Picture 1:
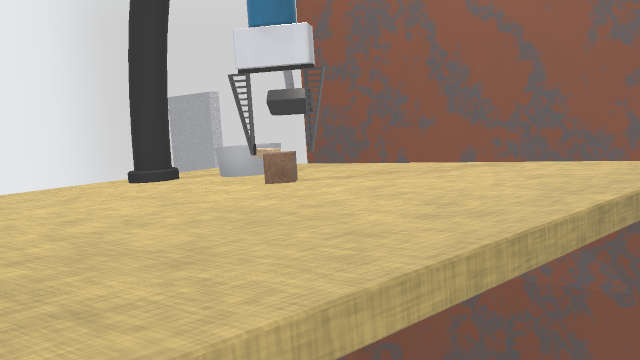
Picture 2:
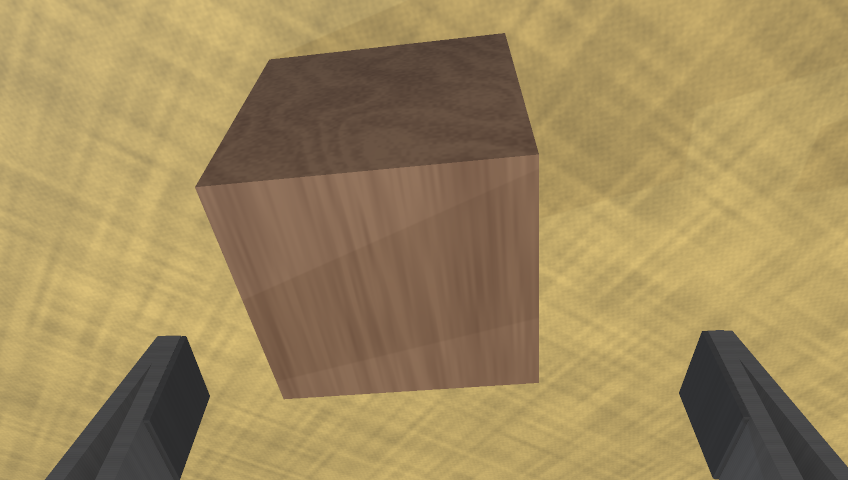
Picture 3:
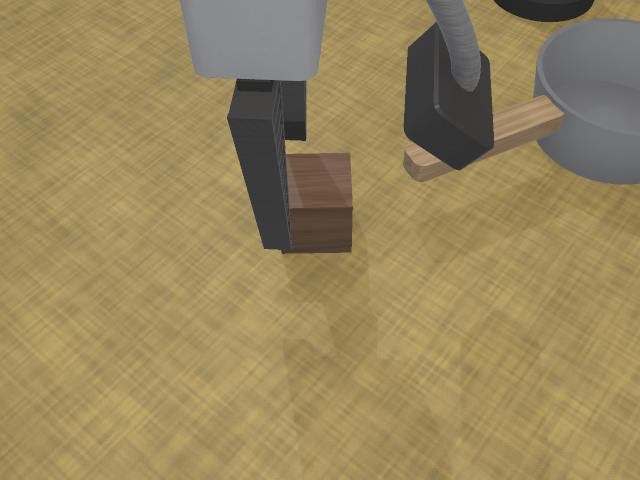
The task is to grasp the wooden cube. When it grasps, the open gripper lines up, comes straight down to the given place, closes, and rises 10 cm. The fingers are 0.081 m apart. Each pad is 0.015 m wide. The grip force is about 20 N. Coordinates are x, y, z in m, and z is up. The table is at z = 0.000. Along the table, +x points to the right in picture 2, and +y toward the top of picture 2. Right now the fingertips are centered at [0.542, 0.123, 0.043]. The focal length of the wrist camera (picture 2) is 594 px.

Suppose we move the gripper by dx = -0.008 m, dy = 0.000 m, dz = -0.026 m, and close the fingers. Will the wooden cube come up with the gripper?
Yes.

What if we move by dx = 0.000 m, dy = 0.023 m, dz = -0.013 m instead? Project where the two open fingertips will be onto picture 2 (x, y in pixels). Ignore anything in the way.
[192, 210] and [700, 202]

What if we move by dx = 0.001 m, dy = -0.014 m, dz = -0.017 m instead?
[245, 345] and [647, 342]
